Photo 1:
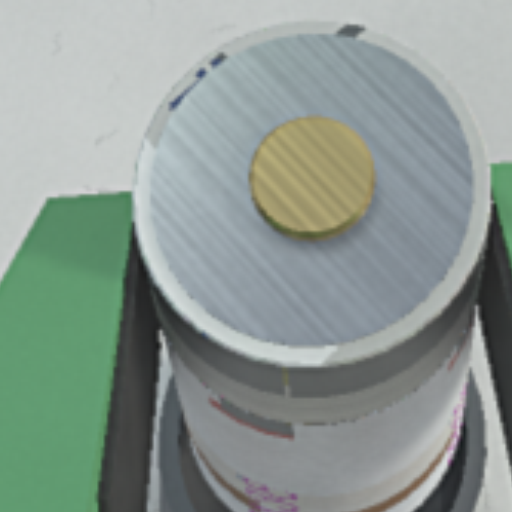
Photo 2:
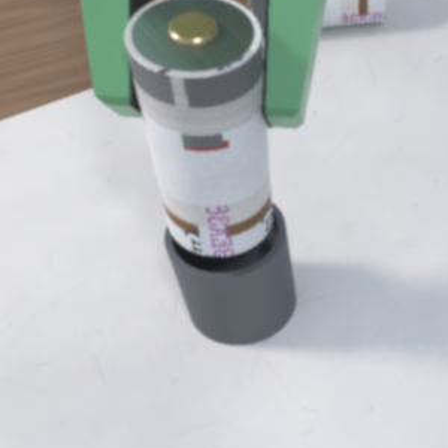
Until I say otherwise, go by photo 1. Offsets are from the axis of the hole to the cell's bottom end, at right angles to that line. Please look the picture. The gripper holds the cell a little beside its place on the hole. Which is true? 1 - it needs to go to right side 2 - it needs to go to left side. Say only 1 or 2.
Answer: 1

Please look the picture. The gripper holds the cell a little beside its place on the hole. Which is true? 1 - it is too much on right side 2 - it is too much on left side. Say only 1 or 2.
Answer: 2

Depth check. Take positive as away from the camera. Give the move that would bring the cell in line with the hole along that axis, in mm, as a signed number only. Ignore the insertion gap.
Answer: -1.5

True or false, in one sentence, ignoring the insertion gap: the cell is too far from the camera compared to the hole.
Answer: True, it is too far from the camera.

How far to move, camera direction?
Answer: 1.5 mm toward the camera.

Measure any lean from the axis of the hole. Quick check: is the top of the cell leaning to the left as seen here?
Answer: Yes.
